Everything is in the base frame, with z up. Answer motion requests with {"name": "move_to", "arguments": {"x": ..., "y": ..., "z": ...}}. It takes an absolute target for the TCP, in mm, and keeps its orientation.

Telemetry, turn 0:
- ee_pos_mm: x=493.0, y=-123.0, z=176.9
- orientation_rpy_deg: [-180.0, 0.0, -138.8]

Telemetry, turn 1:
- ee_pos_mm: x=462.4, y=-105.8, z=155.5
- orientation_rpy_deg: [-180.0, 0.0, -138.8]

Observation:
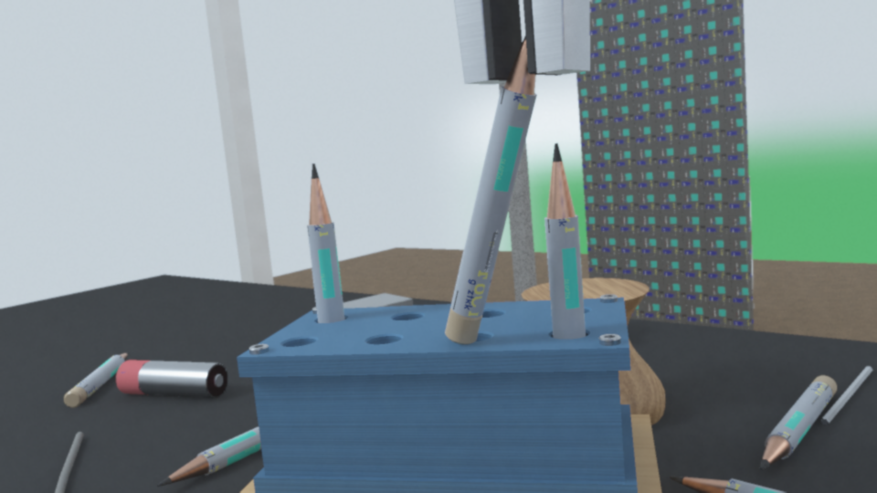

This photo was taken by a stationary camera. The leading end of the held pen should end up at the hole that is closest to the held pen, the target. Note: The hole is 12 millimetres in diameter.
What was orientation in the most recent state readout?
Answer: [-180.0, 0.0, -138.8]

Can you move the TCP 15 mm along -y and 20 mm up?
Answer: {"name": "move_to", "arguments": {"x": 462.4, "y": -120.8, "z": 175.5}}

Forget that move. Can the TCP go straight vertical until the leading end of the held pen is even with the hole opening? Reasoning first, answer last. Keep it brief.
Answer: Now at x=462.4, y=-105.8, z=155.5
Move by x=0.0, y=0.0, z=-1.7
x: 462.4 + 0.0 = 462.4
y: -105.8 + 0.0 = -105.8
z: 155.5 - 1.7 = 153.8
Answer: {"name": "move_to", "arguments": {"x": 462.4, "y": -105.8, "z": 153.8}}

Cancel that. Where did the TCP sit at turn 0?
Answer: x=493.0, y=-123.0, z=176.9

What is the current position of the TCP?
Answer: x=462.4, y=-105.8, z=155.5
